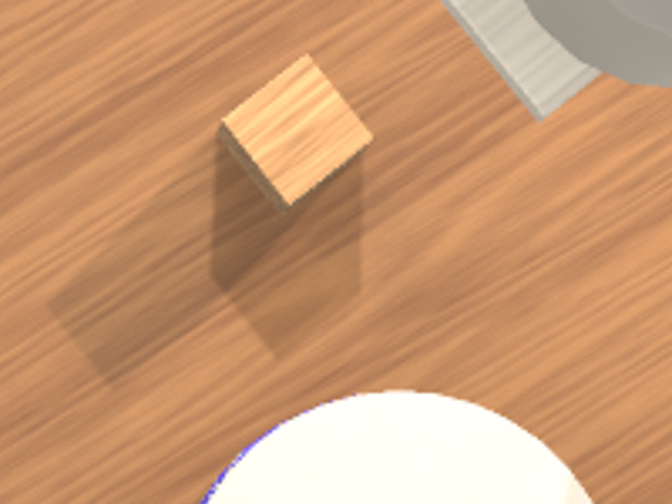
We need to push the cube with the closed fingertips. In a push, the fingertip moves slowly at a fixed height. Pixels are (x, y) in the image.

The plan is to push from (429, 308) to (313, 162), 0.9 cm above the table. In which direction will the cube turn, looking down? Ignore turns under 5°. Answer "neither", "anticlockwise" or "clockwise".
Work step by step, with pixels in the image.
In the image, it goes mostly up.
The center of mass is at (293, 136).
The push's line passes through the center of mass.
Pushing up, through the center of mass, slides it with almost no turn.
Answer: neither
